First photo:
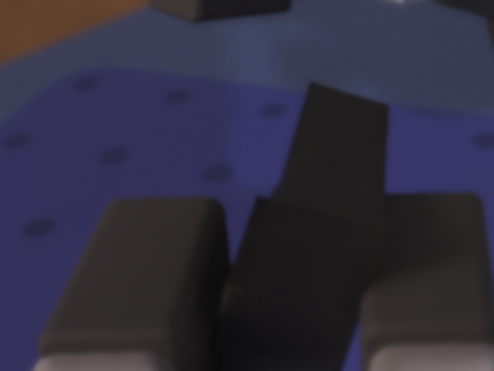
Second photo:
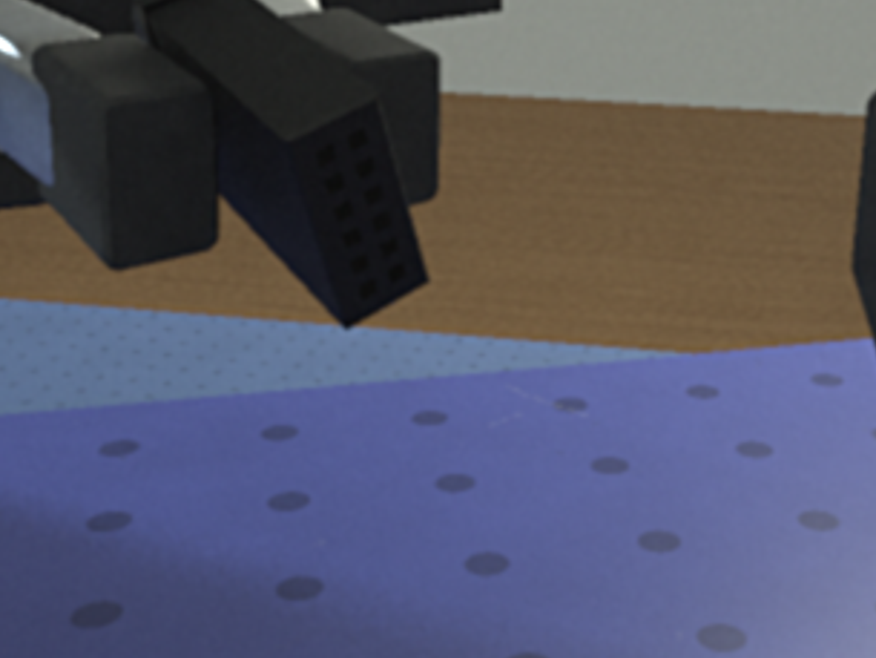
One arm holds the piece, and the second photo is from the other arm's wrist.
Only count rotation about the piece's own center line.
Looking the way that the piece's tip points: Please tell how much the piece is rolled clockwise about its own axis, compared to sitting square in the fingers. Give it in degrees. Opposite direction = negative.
18
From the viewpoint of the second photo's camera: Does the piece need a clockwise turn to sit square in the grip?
Yes
